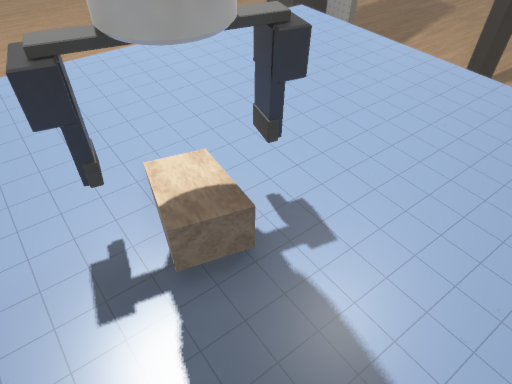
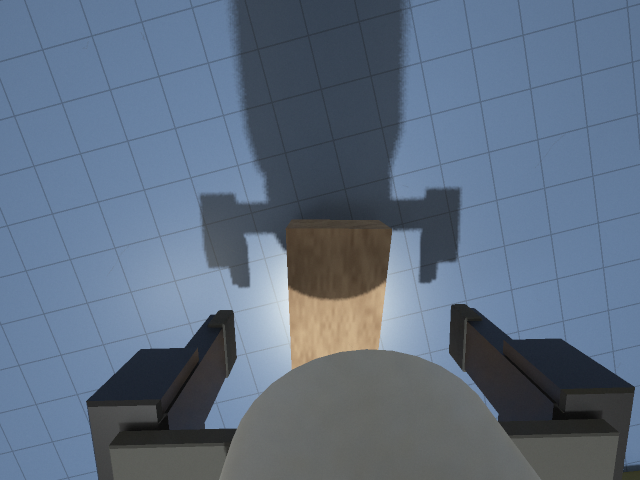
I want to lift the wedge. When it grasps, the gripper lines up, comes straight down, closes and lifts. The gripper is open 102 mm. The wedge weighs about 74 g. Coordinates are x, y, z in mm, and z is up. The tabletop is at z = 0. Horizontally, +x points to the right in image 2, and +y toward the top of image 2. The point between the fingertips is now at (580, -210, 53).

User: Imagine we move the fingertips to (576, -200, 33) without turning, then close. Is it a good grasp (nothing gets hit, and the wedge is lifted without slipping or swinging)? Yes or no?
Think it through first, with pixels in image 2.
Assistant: Open fingertips: (235, 298) and (429, 294)
Their height above the table: 33 mm
Way in: clear.
Between the pads: nothing. They close 2 mm short of it.
Answer: No

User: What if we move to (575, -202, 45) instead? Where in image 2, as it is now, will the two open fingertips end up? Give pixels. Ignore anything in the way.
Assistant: (229, 311) and (436, 306)

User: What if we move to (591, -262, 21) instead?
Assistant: (270, 392) and (442, 387)

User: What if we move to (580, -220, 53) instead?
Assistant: (236, 352) and (448, 347)

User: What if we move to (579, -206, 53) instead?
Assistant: (233, 326) and (448, 320)

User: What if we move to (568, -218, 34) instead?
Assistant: (222, 332) and (413, 327)

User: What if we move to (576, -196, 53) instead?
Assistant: (226, 306) and (444, 300)

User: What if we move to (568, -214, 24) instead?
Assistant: (227, 318) and (409, 313)
